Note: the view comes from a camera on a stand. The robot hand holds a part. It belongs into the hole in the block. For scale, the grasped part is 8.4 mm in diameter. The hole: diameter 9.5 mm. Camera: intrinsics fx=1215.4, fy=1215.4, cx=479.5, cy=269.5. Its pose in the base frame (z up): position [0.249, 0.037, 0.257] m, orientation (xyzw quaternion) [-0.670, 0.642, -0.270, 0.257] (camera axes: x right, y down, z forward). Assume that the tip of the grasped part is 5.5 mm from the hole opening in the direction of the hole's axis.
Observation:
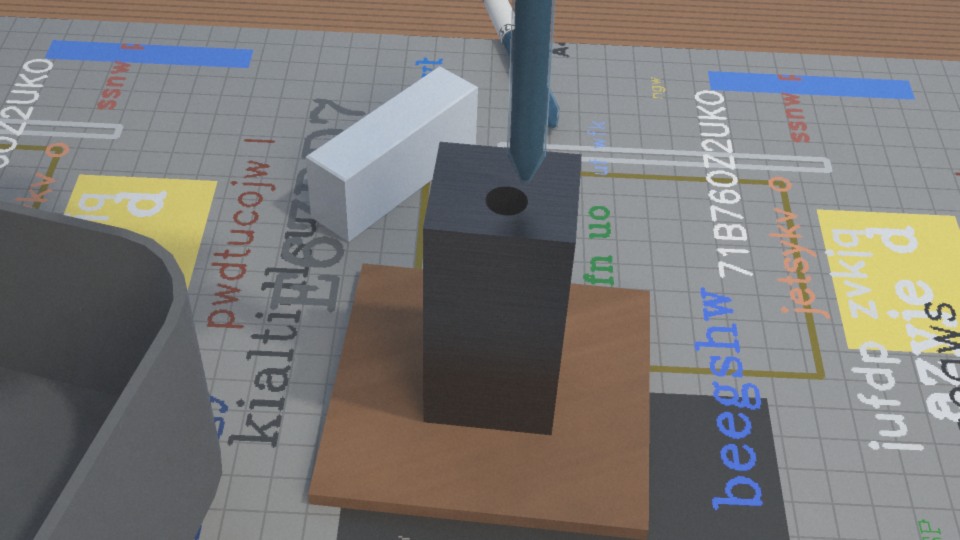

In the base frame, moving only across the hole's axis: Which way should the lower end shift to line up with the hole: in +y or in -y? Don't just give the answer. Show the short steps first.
Move right ≈ -3.7 mm, along [-0.04, -1.00, 0.00]
Move away from the camera ≈ -0.7 mm, along [1.00, -0.04, 0.00]
y: -3.7 × -1.0 + -0.7 × -0.04 = 3.7 mm
So: +y

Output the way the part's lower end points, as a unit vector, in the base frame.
[-0.09, -0.02, -1.00]

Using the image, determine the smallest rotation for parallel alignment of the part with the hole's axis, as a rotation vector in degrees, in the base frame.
[1, -5, 0]

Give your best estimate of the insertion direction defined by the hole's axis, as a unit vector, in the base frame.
[0.00, 0.00, -1.00]

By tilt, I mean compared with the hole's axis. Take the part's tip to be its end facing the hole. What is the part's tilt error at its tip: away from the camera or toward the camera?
The tip is off by 5° toward the camera.

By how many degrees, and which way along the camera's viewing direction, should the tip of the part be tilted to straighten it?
5° away from the camera

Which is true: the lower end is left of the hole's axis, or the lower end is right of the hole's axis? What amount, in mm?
3.7 mm right

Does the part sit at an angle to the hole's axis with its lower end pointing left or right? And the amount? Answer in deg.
1° right

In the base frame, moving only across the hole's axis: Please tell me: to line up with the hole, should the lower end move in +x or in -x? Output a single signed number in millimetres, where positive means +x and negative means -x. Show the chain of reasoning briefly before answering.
Move right ≈ -3.7 mm, along [-0.04, -1.00, 0.00]
Move away from the camera ≈ -0.7 mm, along [1.00, -0.04, 0.00]
x: -3.7 × -0.04 + -0.7 × 1.0 = -0.6 mm
So: -0.6

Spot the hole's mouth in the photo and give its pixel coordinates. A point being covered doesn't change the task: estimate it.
(506, 200)

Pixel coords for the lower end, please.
(525, 181)

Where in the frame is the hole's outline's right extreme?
(528, 202)

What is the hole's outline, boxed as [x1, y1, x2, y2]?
[485, 186, 528, 215]

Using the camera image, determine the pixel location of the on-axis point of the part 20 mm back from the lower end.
(528, 103)

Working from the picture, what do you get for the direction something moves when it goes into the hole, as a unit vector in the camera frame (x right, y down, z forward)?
[-0.03, 0.69, 0.72]

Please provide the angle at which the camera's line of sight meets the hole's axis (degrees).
47

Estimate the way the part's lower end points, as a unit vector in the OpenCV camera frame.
[-0.01, 0.75, 0.66]

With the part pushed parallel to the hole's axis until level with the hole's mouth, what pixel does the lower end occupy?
(523, 199)
